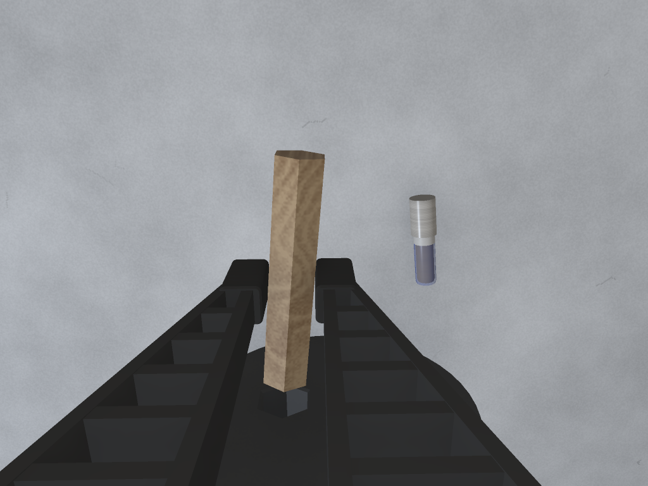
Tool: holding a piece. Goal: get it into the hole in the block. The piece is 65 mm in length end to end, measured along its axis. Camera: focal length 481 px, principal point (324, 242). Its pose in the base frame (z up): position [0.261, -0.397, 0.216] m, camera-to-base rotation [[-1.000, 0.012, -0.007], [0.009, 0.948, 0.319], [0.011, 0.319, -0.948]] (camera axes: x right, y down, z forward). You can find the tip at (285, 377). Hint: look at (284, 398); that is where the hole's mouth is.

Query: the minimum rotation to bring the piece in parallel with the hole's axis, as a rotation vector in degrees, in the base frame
[1, 0, 5]
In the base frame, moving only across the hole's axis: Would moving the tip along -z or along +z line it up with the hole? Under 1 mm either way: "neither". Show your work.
Move right ≈ -0.6 mm, along [-1.00, 0.00, -0.09]
Move farther from the camera ≈ 1.6 mm, along [0.09, 0.00, -1.00]
z: -0.6 × -0.09 + 1.6 × -1.0 = -1.5 mm
So: -z
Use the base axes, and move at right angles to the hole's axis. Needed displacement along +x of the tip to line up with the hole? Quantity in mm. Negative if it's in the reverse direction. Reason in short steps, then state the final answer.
Move right ≈ -0.6 mm, along [-1.00, 0.00, -0.09]
Move farther from the camera ≈ 1.6 mm, along [0.09, 0.00, -1.00]
x: -0.6 × -1.0 + 1.6 × 0.09 = 0.7 mm
So: 0.7
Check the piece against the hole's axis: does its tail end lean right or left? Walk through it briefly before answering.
Tip at (285, 377)
50 mm back along its center line: (296, 213)
If it were straight, that would be at (278, 211)
The difference has a component of 17.4 px right
At about 3.88 px/mm, that's 17.4 / 3.88 = 4.5 mm
Its tail end leans asin(4.5 / 50) = 5° that way, so its tip points left
So: Right
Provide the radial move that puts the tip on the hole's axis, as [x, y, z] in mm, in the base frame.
[0.7, 0.0, -1.5]
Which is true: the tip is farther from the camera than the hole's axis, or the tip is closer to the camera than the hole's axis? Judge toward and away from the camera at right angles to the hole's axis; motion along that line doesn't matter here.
Closer
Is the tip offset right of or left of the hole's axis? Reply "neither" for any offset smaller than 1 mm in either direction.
neither
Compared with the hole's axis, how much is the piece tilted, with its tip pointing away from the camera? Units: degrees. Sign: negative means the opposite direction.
2
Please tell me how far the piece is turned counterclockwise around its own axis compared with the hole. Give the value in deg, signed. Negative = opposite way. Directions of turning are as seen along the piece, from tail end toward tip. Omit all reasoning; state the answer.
0
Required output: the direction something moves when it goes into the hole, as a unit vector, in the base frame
[0.00, 1.00, 0.00]
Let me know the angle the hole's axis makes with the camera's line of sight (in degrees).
54°
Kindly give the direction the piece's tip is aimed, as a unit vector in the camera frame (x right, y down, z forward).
[-0.08, 0.94, 0.34]
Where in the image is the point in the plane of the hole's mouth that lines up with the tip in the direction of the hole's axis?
(286, 402)
